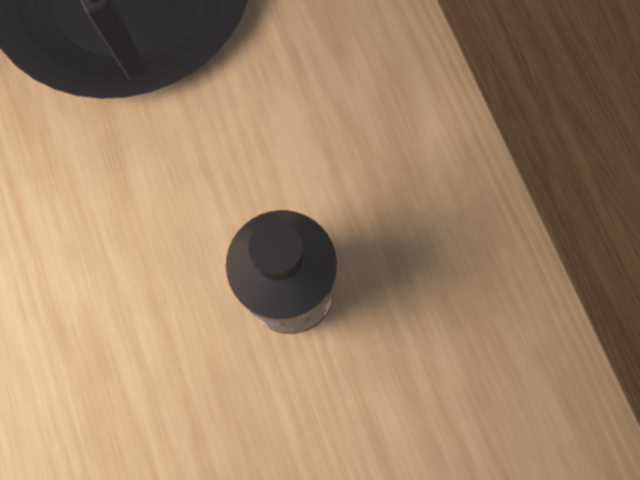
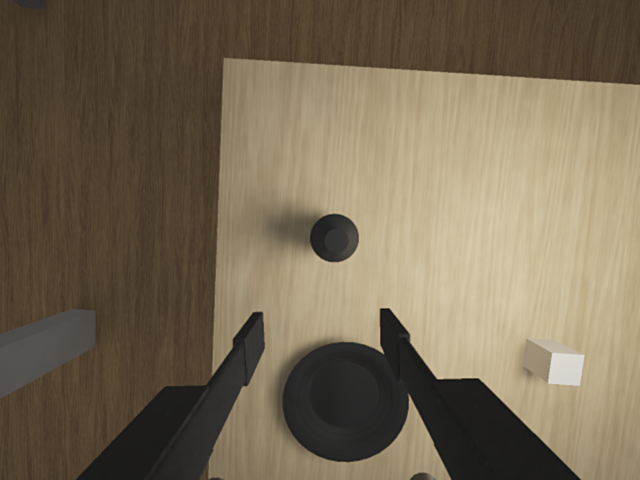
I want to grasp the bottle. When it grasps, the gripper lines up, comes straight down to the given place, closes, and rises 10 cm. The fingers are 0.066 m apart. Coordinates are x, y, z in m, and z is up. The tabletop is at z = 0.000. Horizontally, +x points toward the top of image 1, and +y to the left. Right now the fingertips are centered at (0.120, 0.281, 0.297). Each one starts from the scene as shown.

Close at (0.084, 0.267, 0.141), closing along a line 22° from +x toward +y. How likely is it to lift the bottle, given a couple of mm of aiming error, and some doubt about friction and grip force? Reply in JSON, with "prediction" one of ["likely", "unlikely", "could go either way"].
{"prediction": "could go either way"}

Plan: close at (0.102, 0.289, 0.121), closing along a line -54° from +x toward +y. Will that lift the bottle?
No

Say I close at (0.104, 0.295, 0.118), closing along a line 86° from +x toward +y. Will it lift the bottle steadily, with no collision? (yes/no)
no

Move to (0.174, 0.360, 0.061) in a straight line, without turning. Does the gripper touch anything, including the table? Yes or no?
No

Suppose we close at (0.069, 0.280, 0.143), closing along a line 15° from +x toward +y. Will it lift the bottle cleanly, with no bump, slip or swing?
Yes

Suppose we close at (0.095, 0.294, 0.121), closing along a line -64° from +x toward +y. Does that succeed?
No.

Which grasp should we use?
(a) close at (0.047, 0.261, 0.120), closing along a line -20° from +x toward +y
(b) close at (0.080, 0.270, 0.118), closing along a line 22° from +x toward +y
(b)

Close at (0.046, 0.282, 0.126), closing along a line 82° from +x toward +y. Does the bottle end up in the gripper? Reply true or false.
false

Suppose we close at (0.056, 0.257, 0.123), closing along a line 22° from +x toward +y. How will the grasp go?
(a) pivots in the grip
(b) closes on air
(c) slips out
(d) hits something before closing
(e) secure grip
d

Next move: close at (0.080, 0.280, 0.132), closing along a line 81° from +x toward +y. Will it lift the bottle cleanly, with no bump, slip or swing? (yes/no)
yes

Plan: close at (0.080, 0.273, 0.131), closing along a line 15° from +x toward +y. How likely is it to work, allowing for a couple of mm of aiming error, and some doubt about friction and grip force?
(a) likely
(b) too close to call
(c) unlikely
a

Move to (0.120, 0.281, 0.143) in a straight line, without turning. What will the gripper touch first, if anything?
Nothing

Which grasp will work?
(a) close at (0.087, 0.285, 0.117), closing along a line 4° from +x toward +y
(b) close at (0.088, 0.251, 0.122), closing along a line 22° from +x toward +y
(a)
